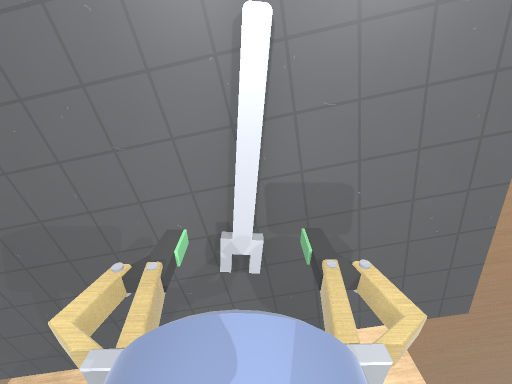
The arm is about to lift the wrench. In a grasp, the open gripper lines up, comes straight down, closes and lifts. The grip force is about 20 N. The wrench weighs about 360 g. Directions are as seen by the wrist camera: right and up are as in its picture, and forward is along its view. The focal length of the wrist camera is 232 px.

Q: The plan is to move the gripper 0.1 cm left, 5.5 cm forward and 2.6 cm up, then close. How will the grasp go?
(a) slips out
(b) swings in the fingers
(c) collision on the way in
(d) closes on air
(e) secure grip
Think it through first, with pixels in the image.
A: Open fingertips: (206, 190) and (286, 190)
Their height above the table: 1.3 cm
Way in: clear.
Between the pads: nothing. They close 0.2 cm short of it.
Answer: d

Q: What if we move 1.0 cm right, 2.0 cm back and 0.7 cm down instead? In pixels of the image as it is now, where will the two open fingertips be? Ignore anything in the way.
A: (195, 258) and (327, 256)

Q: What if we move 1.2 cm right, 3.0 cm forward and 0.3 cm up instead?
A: (217, 223) and (309, 222)
